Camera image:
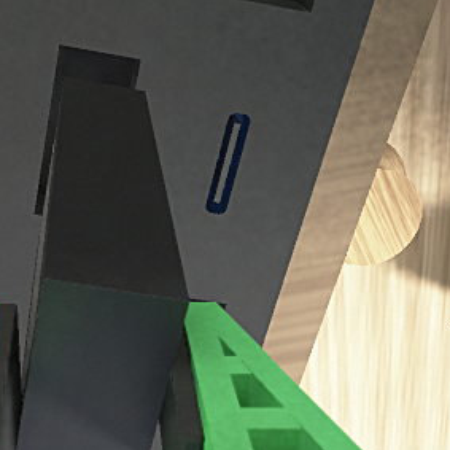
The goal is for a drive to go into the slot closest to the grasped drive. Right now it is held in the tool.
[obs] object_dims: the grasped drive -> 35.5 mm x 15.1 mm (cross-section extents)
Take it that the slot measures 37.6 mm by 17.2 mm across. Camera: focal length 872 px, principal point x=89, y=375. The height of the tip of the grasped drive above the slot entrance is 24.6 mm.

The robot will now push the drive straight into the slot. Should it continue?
Yes. It's lined up and straight, so slide it straight in.
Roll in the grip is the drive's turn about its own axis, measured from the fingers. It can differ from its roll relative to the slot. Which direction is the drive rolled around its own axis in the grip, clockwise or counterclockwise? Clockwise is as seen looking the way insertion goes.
clockwise
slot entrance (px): x=85, y=140
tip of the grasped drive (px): x=88, y=176
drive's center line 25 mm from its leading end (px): x=87, y=225
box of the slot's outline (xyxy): [34, 44, 141, 226]
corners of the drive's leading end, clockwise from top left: x=63, y=76, x=145, y=90, x=109, y=264, x=36, y=252
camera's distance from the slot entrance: 19.7 cm
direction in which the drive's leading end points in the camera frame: [0.00, -0.53, 0.85]
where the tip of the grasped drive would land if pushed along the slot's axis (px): x=88, y=137
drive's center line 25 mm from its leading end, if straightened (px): x=87, y=225
